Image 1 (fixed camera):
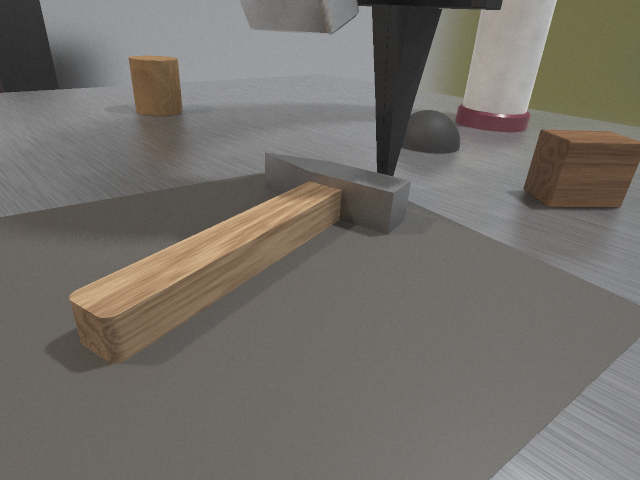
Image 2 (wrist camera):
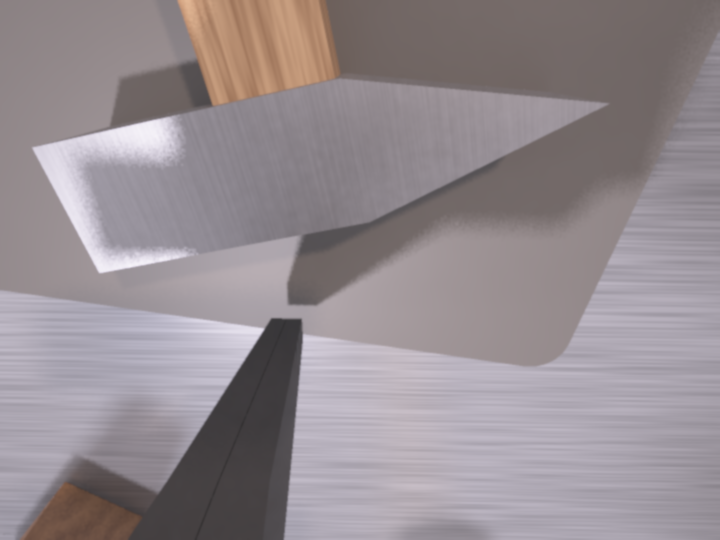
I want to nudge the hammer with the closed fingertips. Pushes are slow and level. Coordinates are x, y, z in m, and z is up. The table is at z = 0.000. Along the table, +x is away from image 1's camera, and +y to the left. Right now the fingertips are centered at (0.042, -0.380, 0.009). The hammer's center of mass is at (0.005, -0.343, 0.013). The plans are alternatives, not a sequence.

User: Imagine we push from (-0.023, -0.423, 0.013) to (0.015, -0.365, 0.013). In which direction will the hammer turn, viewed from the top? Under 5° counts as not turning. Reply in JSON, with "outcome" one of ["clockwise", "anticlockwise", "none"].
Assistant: {"outcome": "anticlockwise"}

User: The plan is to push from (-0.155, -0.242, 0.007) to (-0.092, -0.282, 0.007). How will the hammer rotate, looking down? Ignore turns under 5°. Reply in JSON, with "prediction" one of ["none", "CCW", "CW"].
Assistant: {"prediction": "none"}

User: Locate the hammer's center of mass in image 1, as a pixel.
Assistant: (333, 195)
